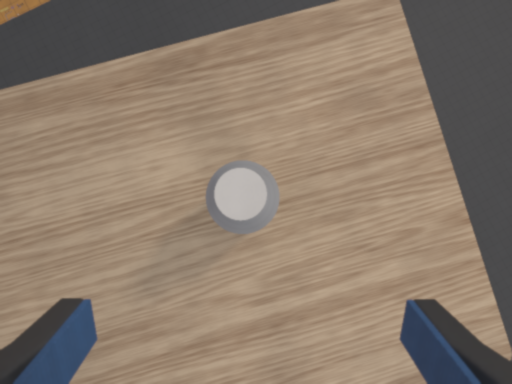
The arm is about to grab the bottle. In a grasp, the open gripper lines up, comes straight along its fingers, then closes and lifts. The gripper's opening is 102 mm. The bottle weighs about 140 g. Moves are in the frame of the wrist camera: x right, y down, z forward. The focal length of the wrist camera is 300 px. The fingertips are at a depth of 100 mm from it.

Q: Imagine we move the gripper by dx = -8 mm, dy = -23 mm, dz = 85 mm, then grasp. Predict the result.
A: It slips out as the fingers close.
